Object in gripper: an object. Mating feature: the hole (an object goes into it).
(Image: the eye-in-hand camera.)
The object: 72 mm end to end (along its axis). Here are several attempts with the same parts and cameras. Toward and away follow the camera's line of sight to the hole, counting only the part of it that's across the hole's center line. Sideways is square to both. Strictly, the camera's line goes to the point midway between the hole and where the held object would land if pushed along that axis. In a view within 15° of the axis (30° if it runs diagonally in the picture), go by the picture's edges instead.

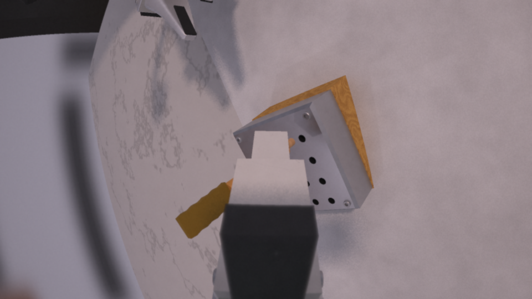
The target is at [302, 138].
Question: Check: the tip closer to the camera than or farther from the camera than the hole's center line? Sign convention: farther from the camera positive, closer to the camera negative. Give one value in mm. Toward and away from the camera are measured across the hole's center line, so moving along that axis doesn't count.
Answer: -3

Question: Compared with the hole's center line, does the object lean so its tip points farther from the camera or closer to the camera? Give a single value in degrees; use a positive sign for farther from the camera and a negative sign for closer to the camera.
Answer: 0.0
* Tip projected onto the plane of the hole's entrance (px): [302, 132]

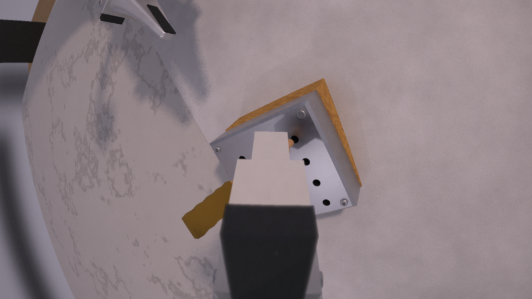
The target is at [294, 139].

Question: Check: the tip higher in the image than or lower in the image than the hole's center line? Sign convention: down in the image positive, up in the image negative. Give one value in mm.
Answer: 0

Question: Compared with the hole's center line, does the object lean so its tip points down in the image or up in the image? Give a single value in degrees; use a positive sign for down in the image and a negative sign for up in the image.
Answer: -3.7
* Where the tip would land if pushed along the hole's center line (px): [292, 139]

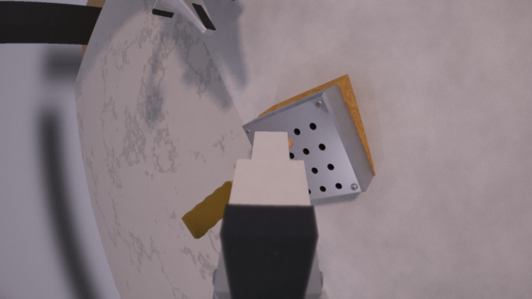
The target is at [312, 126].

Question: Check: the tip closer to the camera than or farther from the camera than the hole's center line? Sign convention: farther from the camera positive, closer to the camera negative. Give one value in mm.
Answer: -1

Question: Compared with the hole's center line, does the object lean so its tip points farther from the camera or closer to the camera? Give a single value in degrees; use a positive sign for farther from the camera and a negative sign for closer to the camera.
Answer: -1.2
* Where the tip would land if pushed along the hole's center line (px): [313, 124]

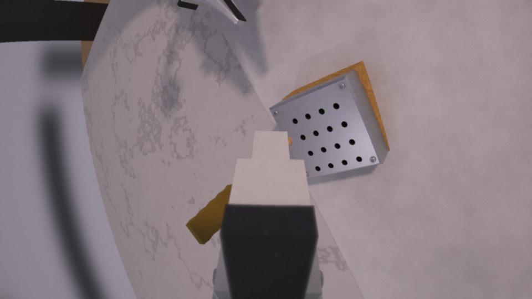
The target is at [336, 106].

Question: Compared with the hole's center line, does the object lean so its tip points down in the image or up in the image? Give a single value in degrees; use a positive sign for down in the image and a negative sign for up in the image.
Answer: -2.5
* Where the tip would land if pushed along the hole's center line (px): [330, 105]

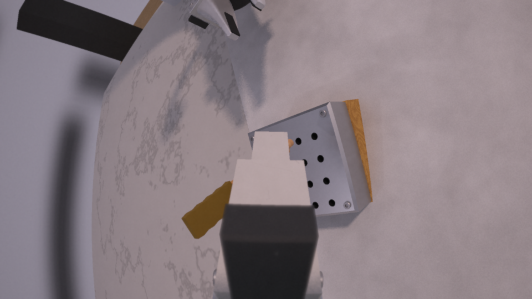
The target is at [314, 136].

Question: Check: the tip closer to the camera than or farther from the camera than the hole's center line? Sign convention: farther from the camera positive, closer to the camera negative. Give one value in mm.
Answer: -1

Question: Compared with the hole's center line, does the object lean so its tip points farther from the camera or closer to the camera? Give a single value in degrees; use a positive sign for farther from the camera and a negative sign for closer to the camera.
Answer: 0.9
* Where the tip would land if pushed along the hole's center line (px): [316, 137]

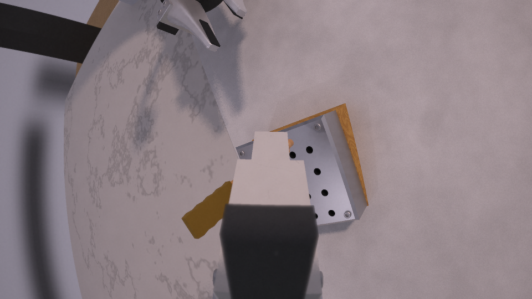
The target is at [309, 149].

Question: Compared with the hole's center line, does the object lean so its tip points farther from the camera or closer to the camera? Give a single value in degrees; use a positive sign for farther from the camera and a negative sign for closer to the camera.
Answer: -8.5
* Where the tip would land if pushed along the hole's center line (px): [307, 134]

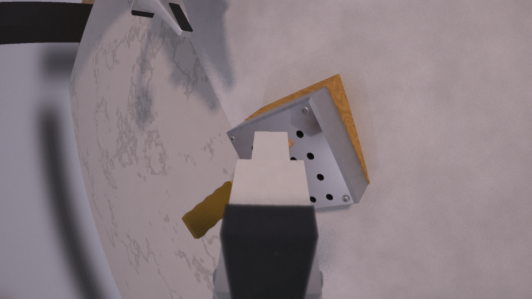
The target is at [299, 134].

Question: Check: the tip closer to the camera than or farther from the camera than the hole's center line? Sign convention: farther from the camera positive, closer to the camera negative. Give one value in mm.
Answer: 0

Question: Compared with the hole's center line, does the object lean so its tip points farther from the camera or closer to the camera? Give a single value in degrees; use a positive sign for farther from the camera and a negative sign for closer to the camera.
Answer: 0.0
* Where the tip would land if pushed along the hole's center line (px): [299, 134]

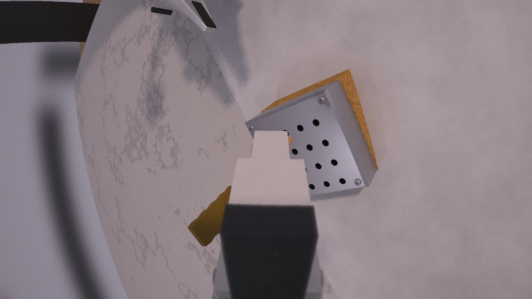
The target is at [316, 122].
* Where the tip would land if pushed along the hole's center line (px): [313, 119]
